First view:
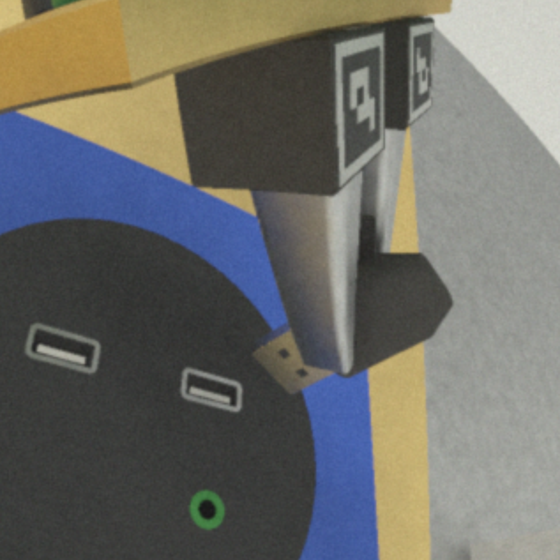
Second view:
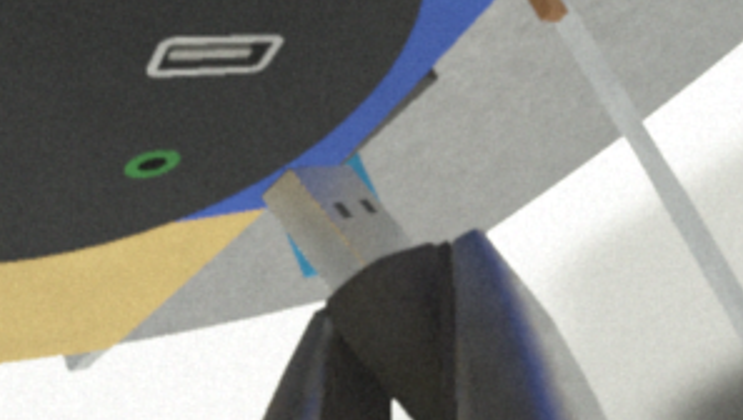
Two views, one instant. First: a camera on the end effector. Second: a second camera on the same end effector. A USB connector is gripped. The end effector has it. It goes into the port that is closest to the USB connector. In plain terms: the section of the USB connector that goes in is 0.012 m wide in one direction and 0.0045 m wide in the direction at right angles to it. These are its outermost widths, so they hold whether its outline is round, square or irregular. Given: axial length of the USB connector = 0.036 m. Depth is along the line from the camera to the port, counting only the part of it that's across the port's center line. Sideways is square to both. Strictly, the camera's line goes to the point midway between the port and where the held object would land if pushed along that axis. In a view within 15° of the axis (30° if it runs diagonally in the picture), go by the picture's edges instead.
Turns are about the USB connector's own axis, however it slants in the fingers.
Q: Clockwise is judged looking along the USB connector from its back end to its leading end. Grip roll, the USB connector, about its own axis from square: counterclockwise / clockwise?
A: counterclockwise
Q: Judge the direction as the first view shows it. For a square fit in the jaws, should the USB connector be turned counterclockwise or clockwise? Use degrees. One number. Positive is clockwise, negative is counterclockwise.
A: 5
